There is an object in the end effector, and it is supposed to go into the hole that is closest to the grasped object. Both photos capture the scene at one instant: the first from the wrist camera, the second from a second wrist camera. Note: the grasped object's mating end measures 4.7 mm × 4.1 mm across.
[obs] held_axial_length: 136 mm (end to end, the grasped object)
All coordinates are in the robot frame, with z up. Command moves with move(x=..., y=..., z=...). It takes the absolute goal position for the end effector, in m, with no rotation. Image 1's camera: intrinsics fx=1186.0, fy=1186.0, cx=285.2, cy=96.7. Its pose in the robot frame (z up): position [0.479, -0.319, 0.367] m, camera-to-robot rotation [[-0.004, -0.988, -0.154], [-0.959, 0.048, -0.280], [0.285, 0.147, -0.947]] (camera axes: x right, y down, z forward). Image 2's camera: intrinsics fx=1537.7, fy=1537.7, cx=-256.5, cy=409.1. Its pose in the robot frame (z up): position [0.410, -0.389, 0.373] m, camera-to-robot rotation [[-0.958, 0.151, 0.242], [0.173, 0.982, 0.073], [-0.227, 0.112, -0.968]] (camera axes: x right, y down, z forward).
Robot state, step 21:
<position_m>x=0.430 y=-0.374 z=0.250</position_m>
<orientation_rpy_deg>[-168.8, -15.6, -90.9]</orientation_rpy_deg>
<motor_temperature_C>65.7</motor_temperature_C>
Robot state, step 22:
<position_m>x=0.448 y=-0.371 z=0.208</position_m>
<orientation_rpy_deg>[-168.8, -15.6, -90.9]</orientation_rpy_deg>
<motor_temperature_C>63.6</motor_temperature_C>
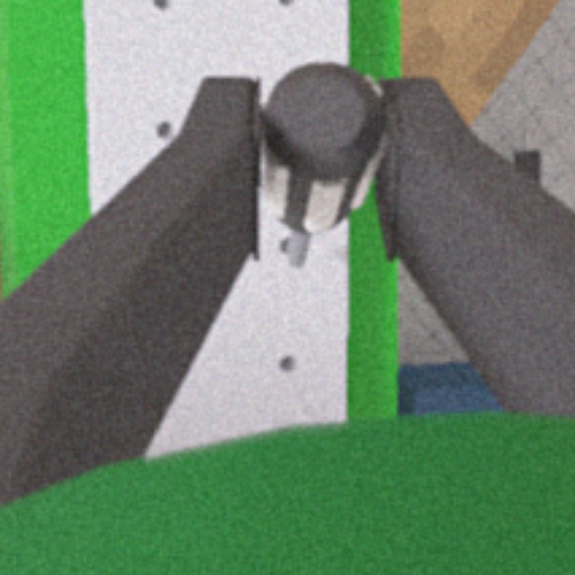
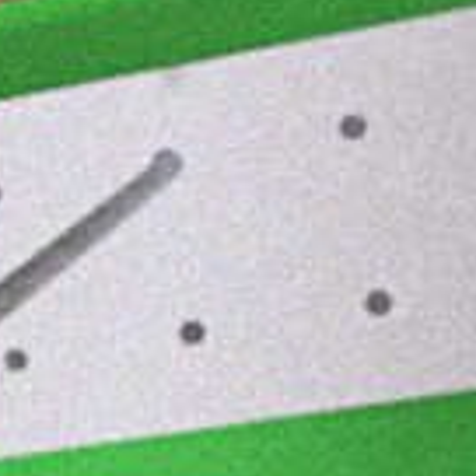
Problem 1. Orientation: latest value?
[-168.8, -15.6, -90.9]
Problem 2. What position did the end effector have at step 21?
x=0.430 y=-0.374 z=0.250
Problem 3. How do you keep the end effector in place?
move(x=0.448, y=-0.371, z=0.208)
